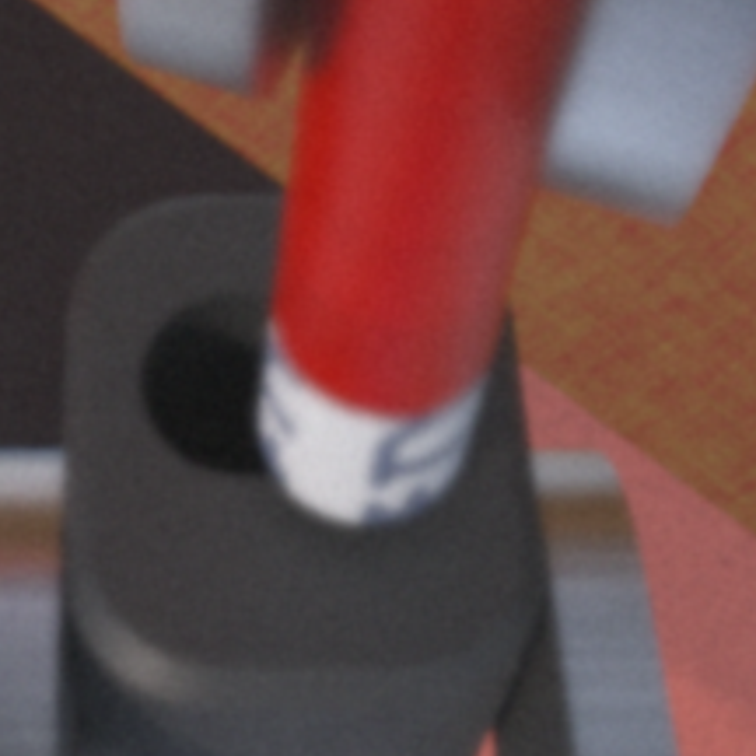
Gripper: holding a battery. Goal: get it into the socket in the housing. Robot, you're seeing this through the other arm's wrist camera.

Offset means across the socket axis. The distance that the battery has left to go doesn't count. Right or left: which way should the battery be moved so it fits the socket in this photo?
left
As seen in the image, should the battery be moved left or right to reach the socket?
Left
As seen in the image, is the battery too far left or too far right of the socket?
Too far right
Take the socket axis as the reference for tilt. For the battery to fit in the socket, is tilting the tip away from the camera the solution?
Yes
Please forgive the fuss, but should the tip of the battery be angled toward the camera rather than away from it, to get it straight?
No
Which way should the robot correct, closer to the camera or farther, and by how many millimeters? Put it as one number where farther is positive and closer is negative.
+2.7 mm
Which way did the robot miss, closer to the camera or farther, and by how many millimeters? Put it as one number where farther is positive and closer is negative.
-2.7 mm
